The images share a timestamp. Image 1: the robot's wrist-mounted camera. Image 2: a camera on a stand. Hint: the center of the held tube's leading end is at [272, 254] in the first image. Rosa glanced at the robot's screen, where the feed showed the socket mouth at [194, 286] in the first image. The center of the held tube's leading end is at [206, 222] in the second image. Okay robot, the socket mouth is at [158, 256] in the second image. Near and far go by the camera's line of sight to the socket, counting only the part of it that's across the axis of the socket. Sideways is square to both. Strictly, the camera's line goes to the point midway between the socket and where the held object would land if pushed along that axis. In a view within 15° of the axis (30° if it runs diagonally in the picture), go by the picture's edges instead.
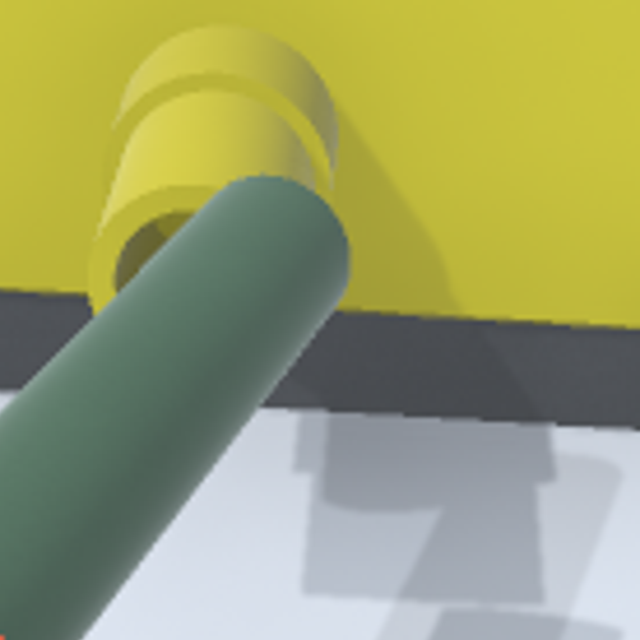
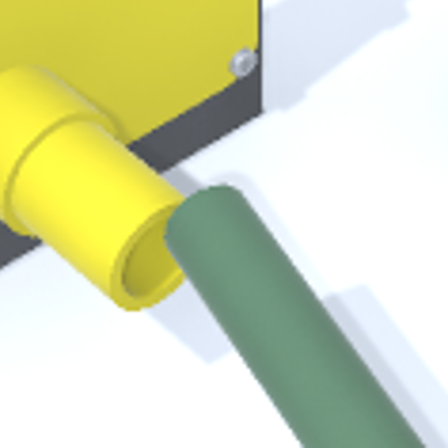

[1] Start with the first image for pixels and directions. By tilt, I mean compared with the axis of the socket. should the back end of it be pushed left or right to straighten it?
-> right
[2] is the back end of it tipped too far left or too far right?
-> left
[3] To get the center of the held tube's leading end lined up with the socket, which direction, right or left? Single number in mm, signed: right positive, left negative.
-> -7
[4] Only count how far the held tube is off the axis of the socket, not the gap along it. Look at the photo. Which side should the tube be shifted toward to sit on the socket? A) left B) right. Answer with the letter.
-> A
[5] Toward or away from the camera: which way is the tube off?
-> Toward the camera
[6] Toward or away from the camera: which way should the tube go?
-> Away from the camera
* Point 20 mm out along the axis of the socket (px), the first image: [176, 371]
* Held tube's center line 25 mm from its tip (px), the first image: [189, 349]
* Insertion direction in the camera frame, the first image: [0.02, -0.55, 0.84]
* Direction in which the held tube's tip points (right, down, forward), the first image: [0.26, -0.50, 0.82]
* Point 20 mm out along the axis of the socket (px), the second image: [231, 318]
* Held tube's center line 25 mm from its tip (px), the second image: [269, 312]
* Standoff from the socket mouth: 3 mm
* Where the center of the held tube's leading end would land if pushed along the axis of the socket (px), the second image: [193, 212]
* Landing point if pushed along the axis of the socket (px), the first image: [274, 240]
